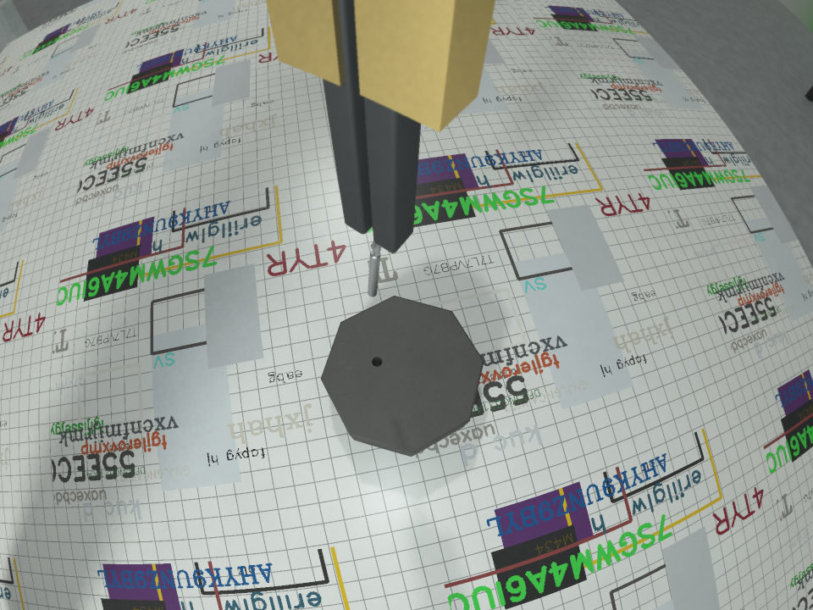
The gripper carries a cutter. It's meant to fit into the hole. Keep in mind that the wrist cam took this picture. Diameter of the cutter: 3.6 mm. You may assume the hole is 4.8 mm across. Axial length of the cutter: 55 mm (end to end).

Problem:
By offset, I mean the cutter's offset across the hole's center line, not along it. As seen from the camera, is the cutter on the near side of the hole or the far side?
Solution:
far

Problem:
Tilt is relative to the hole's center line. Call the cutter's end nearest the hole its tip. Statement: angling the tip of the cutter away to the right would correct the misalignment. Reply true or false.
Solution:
true

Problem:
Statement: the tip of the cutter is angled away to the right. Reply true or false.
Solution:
false

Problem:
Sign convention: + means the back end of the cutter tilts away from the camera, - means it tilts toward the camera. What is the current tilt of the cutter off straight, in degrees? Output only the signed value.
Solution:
+7
